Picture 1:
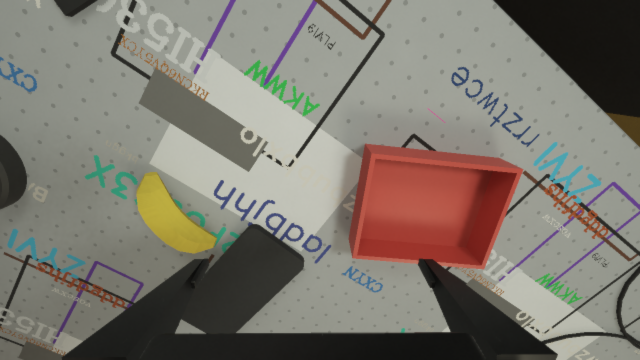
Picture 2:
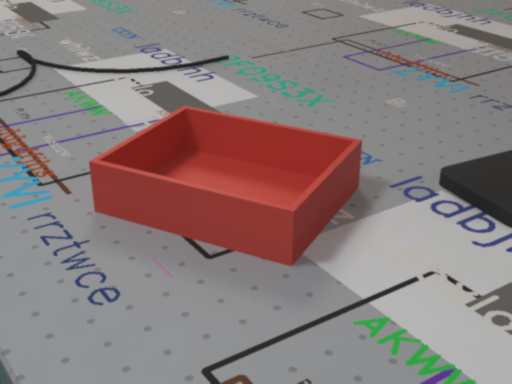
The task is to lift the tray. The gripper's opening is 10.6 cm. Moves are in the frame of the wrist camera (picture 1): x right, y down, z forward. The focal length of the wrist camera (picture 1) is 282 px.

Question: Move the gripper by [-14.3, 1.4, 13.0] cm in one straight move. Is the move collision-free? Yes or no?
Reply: Yes

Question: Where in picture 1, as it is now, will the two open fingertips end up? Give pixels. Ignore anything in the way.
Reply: [113, 237] and [223, 237]

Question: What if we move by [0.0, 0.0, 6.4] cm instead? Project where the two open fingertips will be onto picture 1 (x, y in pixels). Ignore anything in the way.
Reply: [243, 236] and [387, 236]

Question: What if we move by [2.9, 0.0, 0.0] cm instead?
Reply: [267, 261] and [475, 261]

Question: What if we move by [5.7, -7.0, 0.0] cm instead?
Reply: [321, 122] and [529, 124]

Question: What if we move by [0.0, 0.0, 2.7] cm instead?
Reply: [227, 248] and [402, 248]
